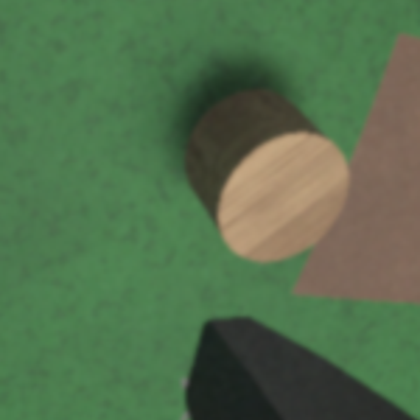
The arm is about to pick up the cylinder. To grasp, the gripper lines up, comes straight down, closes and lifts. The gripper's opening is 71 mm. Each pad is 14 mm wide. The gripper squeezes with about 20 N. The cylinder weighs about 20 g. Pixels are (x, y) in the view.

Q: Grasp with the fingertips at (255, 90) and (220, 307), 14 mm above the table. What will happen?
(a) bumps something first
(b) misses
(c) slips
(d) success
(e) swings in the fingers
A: d
